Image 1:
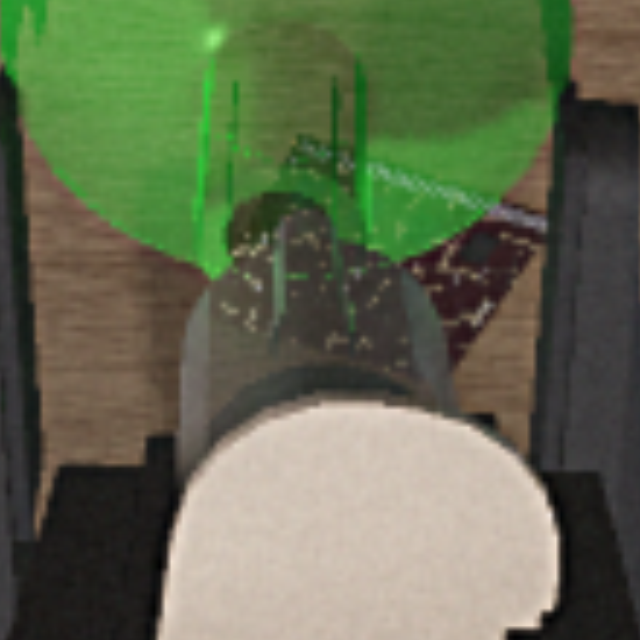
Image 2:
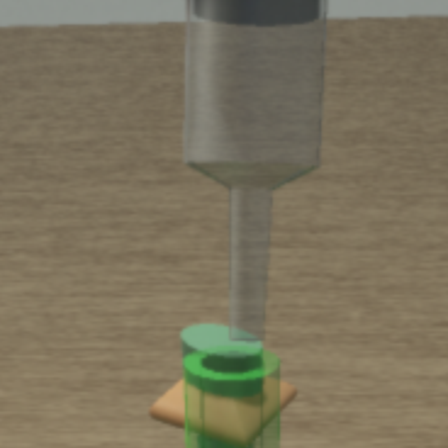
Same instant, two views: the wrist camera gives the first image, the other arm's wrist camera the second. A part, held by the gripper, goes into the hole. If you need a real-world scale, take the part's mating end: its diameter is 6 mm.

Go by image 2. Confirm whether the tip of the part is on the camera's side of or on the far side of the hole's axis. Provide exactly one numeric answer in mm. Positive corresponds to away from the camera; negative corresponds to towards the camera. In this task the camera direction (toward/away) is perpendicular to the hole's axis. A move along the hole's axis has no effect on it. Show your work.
Image 2: tip at (246,339), hole at (232,362)
Image 1: tip at (306,239), hole at (281,238)
Let g be the gap along the axis, d the offset away from image 2's camera, and s the offset to the right in image 2
s ≈ 2.0 mm
In image 2 it looks 3.0 mm out along the axis: 0.94 g + 0.35 d = 3.0
In image 1 it looks 0.0 mm out along the axis: 0.58 g - 0.82 d - 0.02 s = 0.0
Solving: g = 2.5 mm, d = 1.7 mm
=> 1.7

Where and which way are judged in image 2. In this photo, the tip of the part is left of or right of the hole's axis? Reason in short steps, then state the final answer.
Tip at (246,339), hole at (232,362)
Gap along the axis ≈ 2.6 mm
Pushed straight in, it lands at (246,357)
Its miss has a component of 14.4 px right
Scale that way ≈ 7.19 px/mm
Offset = 14.4 / 7.19 = 2.0 mm
=> Right

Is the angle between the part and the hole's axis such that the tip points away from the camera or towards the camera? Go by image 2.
Towards
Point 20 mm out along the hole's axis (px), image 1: (275,401)
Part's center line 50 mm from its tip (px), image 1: (327,547)
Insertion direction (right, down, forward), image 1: [-0.02, -0.66, 0.75]
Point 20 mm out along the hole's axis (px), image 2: (231,216)
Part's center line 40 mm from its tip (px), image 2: (256,27)
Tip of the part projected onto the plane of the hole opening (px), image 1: (307,219)
